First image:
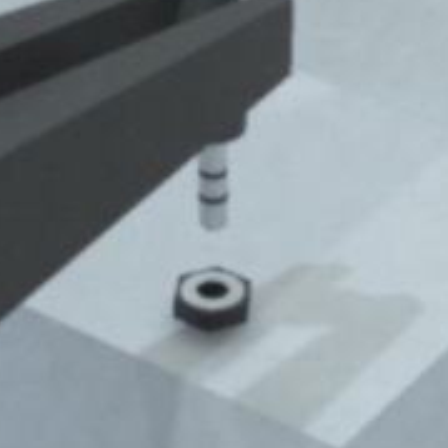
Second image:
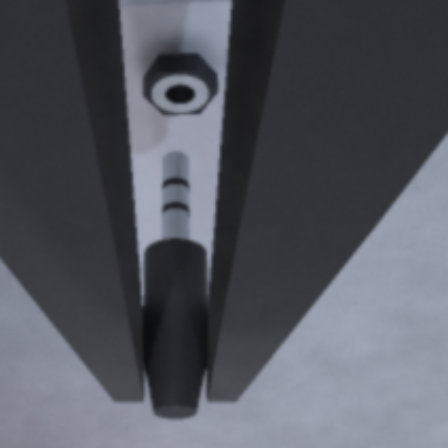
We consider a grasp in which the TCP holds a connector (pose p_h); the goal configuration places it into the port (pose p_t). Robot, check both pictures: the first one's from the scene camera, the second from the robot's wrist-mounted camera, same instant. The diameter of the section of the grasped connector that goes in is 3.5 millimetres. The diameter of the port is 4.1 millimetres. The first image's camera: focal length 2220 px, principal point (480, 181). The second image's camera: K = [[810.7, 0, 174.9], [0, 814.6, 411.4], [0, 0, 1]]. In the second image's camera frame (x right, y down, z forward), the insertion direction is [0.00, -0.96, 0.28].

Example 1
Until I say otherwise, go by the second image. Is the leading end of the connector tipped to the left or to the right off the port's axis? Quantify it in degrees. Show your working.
Leading end at (175, 156)
30 mm back along its center line: (175, 375)
If it were straight, that would be at (175, 378)
The difference has a component of 0.6 px to the left
At about 8.44 px/mm, that's 0.6 / 8.44 = 0.1 mm
Its tail end leans asin(0.1 / 30) = 0° that way
Answer: 0°
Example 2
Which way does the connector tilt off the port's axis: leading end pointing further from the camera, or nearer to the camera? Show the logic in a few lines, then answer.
If it were straight, the connector would be seen about 56° from end-on
It's seen about 55° from end-on
Its tail end leans 56 - 55 = 1° nearer to the camera, so its leading end points further from the camera
Answer: further
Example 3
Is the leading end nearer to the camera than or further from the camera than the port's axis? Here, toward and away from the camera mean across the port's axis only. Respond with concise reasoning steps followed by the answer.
The second image: leading end at (175, 156), port at (180, 94)
The first image: leading end at (213, 225), port at (212, 290)
Let g be the gap along the axis, d the offset away from the second image's camera, and s the offset to the right in the second image
s ≈ -0.6 mm
In the second image it looks 7.5 mm out along the axis: 0.79 g + 0.61 d = 7.5
In the first image it looks 0.0 mm across the axis (right is positive): 0.64 d - 0.77 s = 0.0
Solving: g = 10.1 mm, d = -0.7 mm
Answer: nearer
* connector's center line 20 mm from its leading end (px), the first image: (212, 82)
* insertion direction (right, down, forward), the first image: [-0.08, 0.84, 0.54]
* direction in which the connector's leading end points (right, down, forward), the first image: [-0.06, 0.83, 0.56]
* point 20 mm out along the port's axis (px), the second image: (180, 229)
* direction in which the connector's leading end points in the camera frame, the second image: [0.00, -0.95, 0.30]
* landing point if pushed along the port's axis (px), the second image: (175, 90)
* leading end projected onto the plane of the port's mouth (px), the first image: (212, 294)
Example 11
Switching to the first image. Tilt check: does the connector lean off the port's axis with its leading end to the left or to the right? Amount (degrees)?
right, 1°
